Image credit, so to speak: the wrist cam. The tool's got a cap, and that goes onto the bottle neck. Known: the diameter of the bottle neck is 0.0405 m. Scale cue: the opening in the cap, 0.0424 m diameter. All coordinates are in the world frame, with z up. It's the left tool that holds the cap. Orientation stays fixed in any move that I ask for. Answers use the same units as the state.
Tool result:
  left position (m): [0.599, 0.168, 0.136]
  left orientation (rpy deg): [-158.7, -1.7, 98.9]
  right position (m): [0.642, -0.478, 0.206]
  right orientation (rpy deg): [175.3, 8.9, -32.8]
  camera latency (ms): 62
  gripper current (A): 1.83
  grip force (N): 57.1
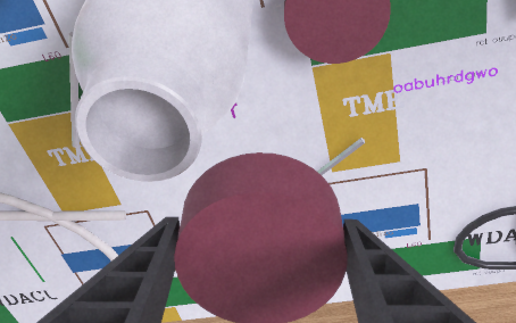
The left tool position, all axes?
[0.599, 0.168, 0.136]
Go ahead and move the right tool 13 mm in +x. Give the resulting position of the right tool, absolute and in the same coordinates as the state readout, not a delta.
[0.655, -0.478, 0.206]
